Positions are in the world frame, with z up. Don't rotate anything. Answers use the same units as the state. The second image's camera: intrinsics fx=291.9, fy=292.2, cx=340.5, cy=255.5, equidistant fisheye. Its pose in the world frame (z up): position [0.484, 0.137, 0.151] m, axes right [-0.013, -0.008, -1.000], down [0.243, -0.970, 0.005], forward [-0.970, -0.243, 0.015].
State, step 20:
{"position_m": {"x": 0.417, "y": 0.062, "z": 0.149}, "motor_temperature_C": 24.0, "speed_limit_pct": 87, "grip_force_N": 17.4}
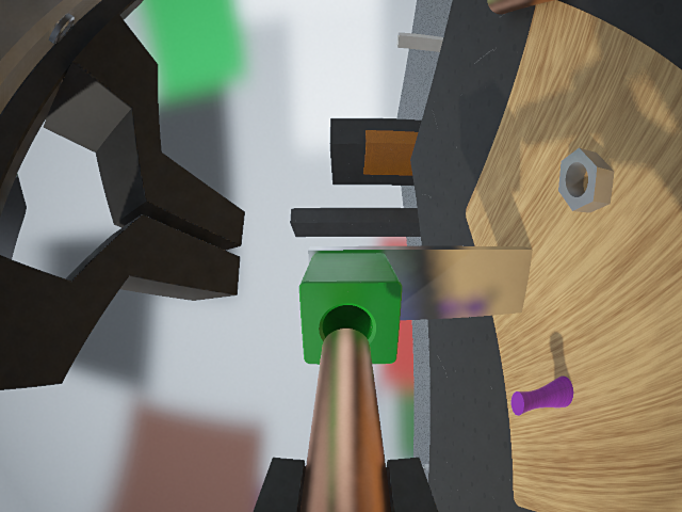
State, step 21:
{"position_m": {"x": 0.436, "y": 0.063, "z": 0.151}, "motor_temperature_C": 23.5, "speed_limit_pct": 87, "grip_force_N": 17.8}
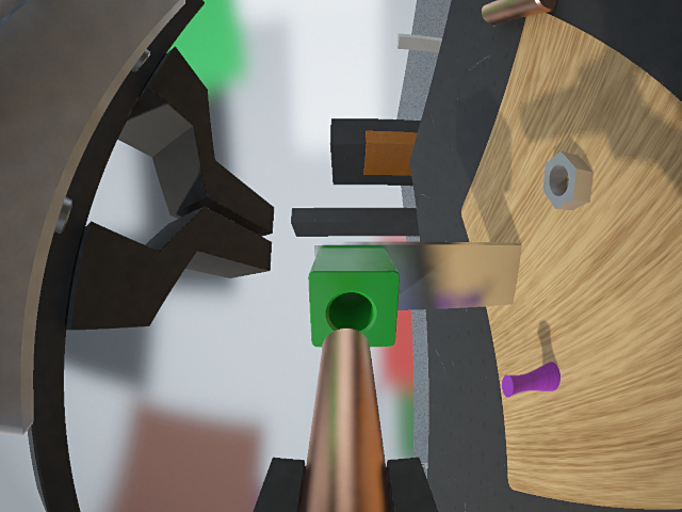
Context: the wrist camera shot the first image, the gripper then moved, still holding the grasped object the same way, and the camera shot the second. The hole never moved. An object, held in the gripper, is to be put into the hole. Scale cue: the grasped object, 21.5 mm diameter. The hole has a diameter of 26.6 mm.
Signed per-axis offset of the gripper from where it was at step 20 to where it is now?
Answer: {"x": 0.019, "y": 0.001, "z": 0.002}
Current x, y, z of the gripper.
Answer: {"x": 0.436, "y": 0.063, "z": 0.151}
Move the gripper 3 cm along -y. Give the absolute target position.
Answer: {"x": 0.436, "y": 0.033, "z": 0.151}
